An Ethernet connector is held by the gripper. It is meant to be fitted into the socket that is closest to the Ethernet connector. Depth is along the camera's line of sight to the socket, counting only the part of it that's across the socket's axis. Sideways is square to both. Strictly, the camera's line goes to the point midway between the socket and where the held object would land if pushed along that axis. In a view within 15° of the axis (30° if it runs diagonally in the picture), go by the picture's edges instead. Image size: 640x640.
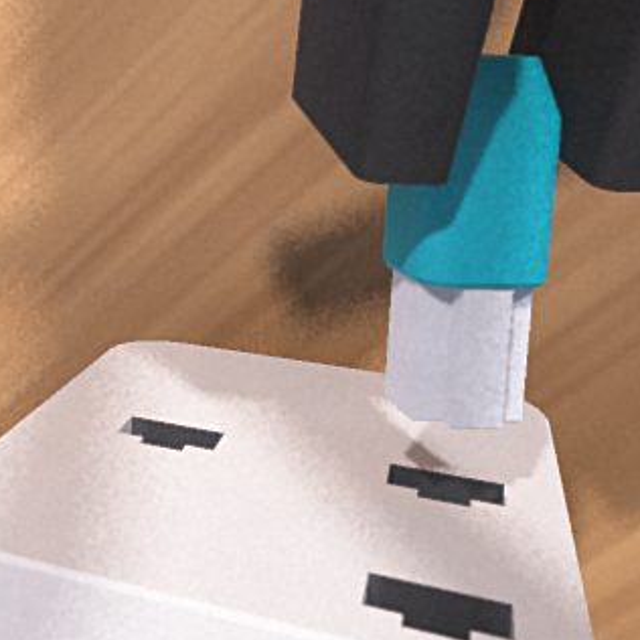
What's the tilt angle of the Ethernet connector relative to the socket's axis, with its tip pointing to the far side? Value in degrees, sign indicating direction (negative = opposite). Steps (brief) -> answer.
If it were straight, the Ethernet connector would be seen about 74° from end-on
It's seen about 71° from end-on
Its tail end leans 74 - 71 = 3° to the near side, so its tip points to the far side
Answer: 3
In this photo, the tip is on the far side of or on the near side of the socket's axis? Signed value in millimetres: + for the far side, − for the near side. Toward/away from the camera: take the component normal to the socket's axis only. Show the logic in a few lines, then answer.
Tip at (450,410), socket at (445,483)
Gap along the axis ≈ 10.0 mm
Pushed straight in, it lands at (443,500)
Its miss has a component of 16.9 px to the near side
Scale that way ≈ 3.22 px/mm
Offset = 16.9 / 3.22 = 5.2 mm
Answer: -5.2
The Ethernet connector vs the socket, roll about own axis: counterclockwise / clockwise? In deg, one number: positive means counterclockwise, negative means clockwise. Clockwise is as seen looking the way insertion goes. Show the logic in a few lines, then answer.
Across its tip, its midline runs from (397,410) to (504,411)
Matched to the socket, that would run from (392,401) to (511,420)
So it's rolled about 28° counterclockwise
Answer: 28
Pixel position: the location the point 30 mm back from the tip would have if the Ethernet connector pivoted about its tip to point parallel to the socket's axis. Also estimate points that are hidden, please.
(472,132)
